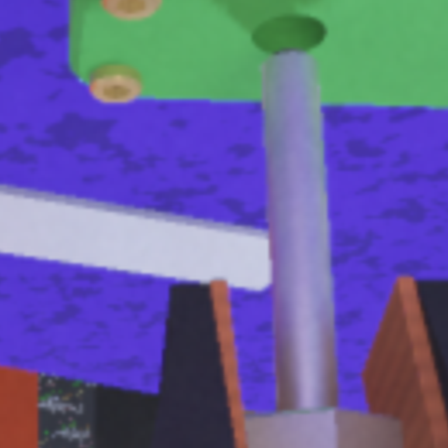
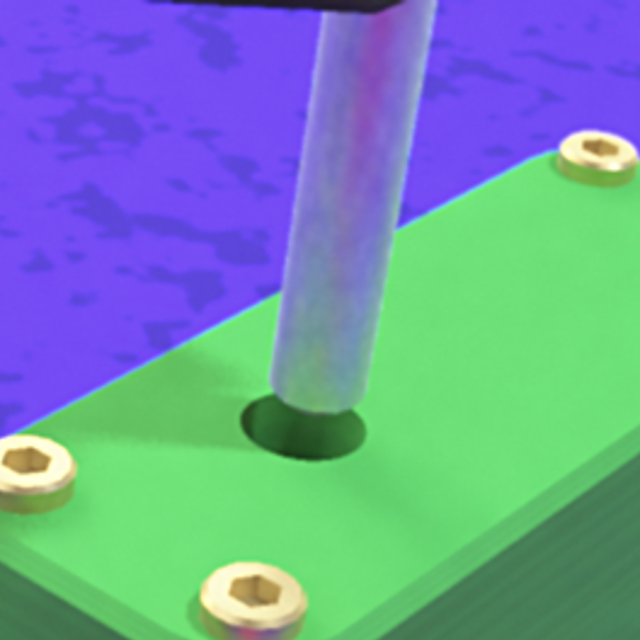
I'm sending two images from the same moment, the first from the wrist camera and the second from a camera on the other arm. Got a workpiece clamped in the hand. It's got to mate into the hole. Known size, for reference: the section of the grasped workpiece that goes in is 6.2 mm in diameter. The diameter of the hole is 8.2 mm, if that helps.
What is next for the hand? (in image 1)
It's lined up and straight, so guide it straight in.

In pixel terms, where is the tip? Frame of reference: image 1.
[289, 57]

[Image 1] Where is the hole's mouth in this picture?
[289, 35]

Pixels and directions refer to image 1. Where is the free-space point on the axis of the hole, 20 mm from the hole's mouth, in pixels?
[303, 202]

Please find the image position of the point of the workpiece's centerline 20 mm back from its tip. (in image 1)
[298, 228]

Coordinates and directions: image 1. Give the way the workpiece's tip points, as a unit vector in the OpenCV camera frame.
[-0.01, -0.95, 0.32]

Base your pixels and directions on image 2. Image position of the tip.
[315, 398]

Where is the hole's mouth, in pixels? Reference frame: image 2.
[303, 425]

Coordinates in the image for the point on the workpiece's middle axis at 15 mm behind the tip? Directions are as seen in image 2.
[349, 189]

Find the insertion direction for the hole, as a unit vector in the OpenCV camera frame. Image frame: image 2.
[-0.09, 0.80, 0.59]

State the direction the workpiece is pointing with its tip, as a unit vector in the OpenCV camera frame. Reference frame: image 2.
[-0.11, 0.78, 0.62]

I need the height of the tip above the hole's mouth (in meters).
0.0024 m

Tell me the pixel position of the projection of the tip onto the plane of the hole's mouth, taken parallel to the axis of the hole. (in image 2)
[310, 430]

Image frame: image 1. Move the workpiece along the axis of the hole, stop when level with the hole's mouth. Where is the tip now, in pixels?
[287, 38]
